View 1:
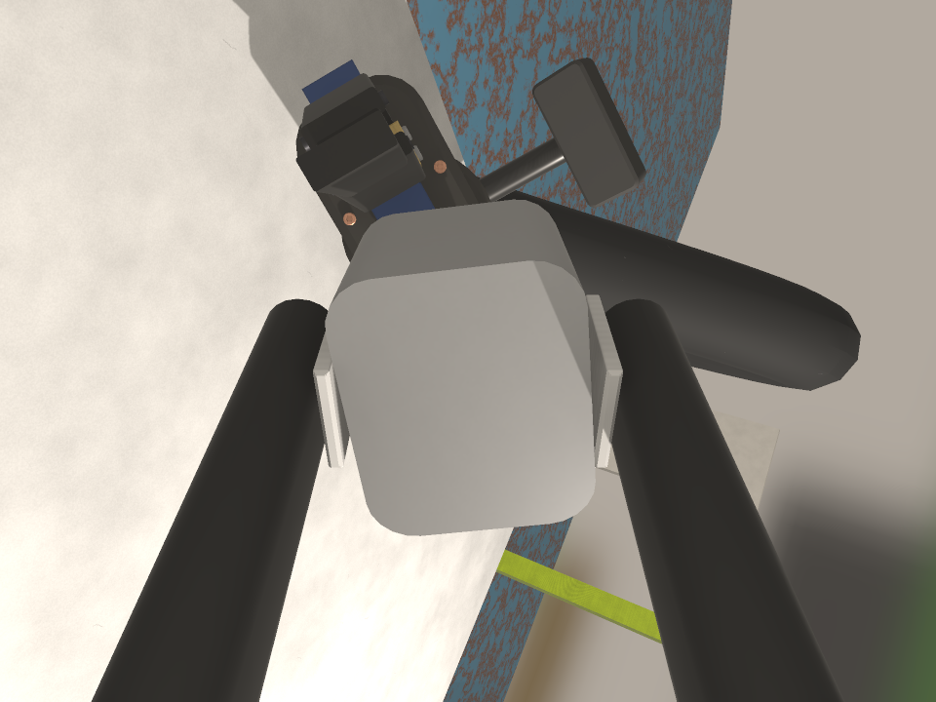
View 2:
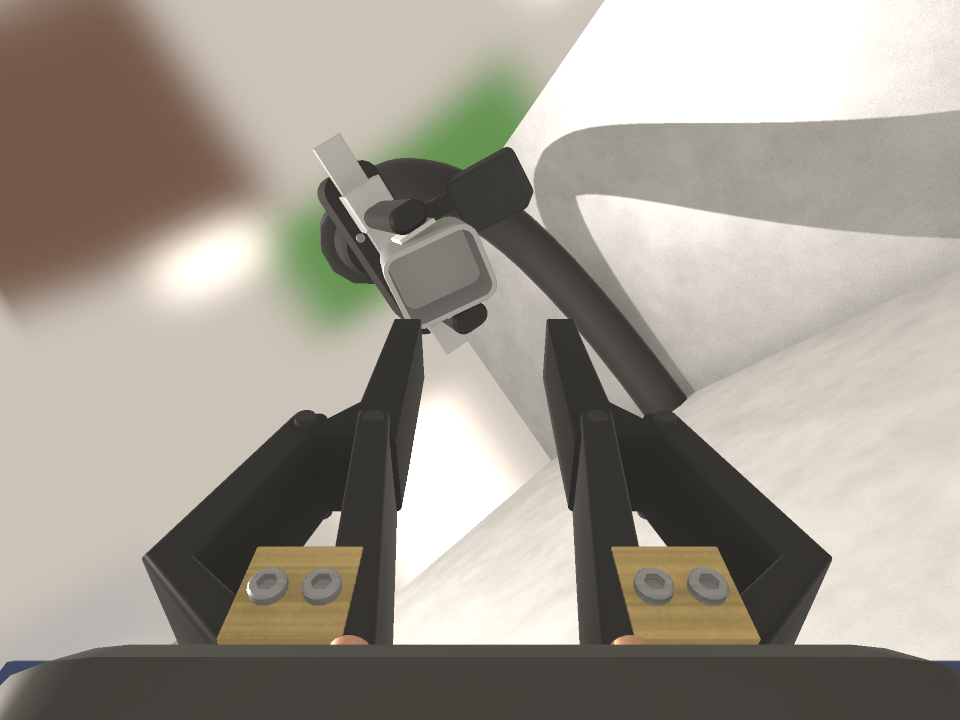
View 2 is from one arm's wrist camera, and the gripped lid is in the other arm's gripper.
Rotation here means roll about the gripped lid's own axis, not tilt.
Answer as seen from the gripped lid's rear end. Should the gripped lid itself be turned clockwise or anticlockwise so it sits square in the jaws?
Clockwise

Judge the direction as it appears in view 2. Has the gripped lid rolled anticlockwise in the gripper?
No

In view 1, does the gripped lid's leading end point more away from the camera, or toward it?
Away
